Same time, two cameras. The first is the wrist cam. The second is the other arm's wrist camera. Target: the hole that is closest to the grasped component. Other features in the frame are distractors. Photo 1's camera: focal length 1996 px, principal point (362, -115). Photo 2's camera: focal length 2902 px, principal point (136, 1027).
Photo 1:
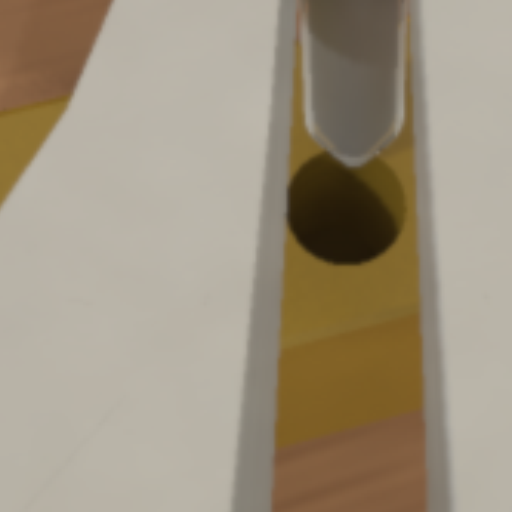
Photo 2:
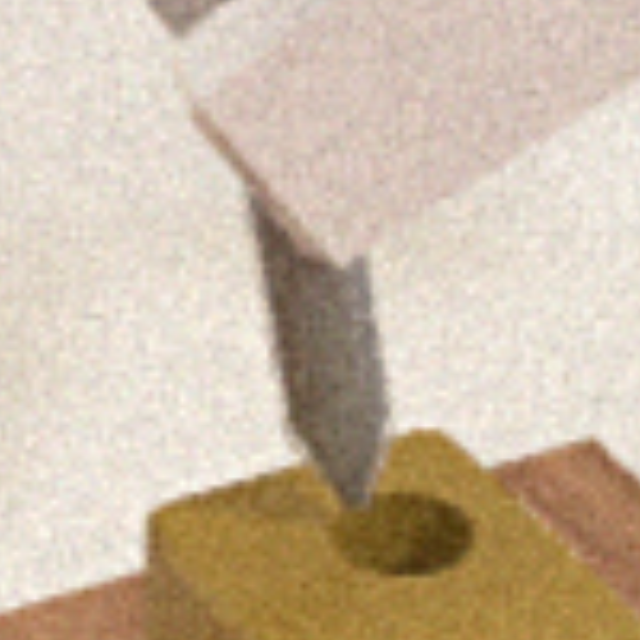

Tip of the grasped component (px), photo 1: (354, 156)
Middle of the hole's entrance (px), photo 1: (345, 206)
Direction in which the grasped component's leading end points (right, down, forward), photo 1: [0.00, 0.60, 0.80]
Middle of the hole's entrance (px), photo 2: (403, 533)
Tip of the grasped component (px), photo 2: (354, 503)
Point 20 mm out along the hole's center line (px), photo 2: (419, 287)
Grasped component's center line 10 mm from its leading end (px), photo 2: (336, 393)
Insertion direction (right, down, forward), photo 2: [0.01, 0.71, 0.70]
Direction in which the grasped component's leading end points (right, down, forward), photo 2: [0.18, 0.63, 0.76]
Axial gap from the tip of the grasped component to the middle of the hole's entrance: 2.7 mm
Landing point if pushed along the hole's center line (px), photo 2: (352, 534)
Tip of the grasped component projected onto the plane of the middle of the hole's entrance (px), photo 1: (352, 166)
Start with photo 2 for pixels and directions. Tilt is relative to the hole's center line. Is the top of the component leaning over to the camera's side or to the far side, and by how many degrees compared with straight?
To the camera's side, 7 degrees.
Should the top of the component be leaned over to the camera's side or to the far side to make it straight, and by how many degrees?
To the far side, 7 degrees.
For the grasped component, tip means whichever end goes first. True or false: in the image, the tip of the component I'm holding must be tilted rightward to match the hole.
False
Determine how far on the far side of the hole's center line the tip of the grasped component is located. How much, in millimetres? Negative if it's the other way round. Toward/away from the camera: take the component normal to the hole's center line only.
-0.4
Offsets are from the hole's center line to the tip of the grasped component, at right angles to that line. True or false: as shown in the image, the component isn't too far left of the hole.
False
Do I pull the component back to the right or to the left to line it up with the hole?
right
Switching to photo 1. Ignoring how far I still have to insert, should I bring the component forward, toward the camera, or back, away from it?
I should bring it forward.
